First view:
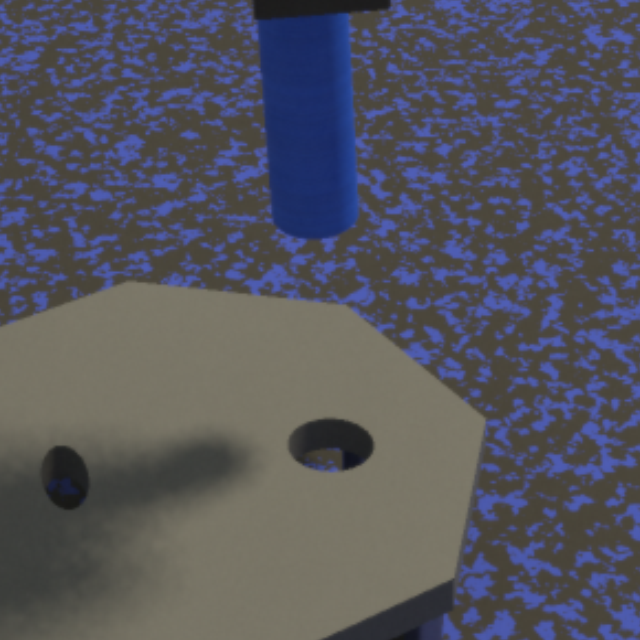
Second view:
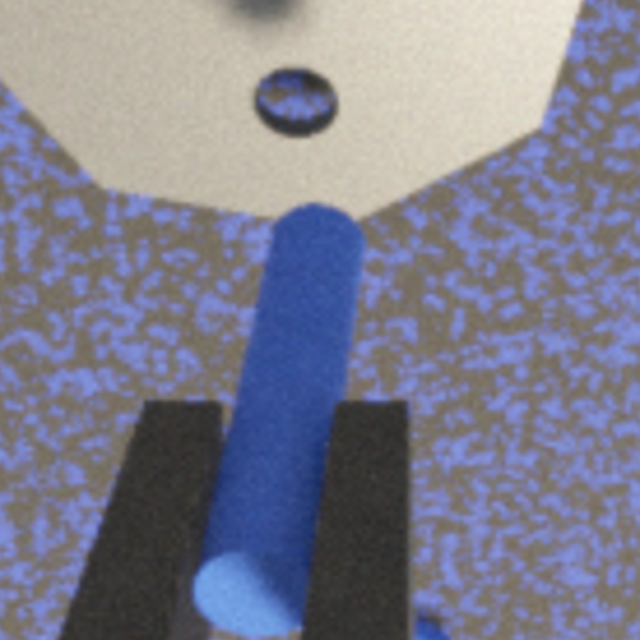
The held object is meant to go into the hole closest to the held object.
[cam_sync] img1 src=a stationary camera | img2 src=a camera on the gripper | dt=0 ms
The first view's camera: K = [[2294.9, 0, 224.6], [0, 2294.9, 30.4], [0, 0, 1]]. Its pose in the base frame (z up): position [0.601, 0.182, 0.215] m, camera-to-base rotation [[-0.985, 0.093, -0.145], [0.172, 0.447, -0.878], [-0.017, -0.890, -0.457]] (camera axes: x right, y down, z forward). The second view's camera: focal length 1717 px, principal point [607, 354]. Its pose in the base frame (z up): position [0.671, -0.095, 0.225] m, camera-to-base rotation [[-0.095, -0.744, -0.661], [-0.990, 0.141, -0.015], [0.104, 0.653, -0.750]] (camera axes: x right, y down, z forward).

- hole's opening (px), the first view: [330, 444]
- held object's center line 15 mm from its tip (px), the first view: [309, 116]

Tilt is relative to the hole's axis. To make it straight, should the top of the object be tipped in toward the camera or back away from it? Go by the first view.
It should be tipped 4 degrees back away from the camera.
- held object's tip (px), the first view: [315, 213]
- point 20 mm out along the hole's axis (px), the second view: [290, 188]
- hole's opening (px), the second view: [295, 103]

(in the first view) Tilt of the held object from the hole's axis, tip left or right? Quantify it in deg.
3° right

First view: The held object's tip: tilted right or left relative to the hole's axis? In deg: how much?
3° right
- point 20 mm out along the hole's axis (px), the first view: [331, 320]
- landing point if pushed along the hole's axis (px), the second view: [323, 90]
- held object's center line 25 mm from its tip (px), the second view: [295, 369]
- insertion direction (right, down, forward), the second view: [-0.10, -0.65, 0.75]
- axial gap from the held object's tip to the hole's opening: 34.1 mm
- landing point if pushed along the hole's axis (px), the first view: [314, 427]
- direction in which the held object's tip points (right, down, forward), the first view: [0.07, 0.85, 0.52]

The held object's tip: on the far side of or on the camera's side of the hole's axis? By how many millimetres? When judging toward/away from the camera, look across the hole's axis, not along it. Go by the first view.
3.7 mm to the far side
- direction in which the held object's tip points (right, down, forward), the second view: [-0.03, -0.61, 0.79]
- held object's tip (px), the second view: [318, 242]

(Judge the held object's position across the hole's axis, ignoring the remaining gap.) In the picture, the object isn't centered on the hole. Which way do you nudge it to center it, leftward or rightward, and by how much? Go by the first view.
Rightward, 2.1 mm

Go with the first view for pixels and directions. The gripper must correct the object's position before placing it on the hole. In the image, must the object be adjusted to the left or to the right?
To the right
